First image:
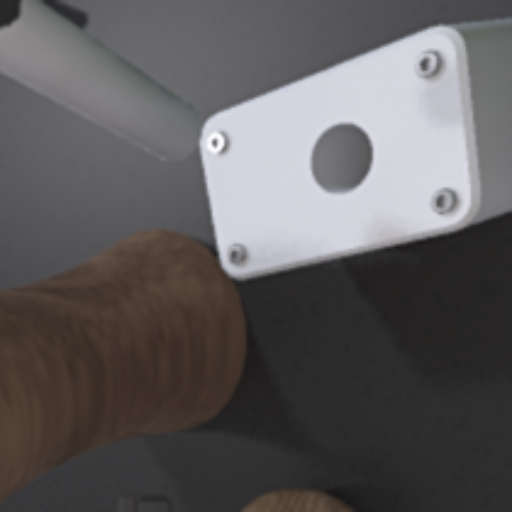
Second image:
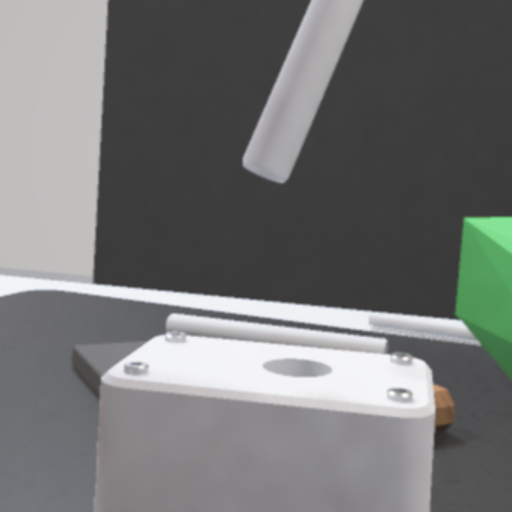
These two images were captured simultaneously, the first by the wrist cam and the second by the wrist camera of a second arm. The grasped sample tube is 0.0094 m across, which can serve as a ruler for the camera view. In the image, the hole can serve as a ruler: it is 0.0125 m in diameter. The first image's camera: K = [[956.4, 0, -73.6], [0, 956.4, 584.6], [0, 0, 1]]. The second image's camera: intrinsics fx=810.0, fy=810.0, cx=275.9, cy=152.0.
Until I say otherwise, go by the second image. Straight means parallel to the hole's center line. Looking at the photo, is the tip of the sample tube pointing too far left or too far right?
It's pointing too far left.
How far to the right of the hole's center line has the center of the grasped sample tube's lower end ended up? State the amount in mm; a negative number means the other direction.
-8.2
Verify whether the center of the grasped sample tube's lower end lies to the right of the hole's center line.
No
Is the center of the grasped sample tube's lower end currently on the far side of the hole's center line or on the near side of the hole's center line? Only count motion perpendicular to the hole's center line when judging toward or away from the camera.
Far side
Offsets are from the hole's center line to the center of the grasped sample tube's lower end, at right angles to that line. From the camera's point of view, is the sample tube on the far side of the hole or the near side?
The far side
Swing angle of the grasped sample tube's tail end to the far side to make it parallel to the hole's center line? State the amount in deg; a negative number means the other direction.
-11
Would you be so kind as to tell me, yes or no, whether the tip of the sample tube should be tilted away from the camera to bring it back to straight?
Yes
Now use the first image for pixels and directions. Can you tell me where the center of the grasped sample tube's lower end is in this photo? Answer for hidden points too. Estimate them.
[179, 134]
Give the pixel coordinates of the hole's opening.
[341, 159]
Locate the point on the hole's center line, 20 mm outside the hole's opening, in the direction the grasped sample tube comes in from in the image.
[281, 173]
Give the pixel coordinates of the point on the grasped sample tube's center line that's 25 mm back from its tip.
[119, 97]
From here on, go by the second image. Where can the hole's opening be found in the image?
[297, 367]
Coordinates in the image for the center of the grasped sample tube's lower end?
[263, 173]
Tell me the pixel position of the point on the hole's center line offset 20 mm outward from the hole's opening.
[303, 253]
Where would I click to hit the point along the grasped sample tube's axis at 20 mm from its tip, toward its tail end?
[303, 79]
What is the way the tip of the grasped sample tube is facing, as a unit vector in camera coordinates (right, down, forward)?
[-0.39, 0.91, -0.17]
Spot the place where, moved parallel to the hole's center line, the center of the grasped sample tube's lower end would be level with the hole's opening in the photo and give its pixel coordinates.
[253, 347]
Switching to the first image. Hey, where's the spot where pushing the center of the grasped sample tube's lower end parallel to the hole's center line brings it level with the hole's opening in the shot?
[284, 115]
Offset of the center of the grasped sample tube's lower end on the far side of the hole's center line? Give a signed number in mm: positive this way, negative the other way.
11.2
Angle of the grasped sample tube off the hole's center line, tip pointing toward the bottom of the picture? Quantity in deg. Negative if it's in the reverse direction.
15
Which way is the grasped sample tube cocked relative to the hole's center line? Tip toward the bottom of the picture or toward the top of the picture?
Down
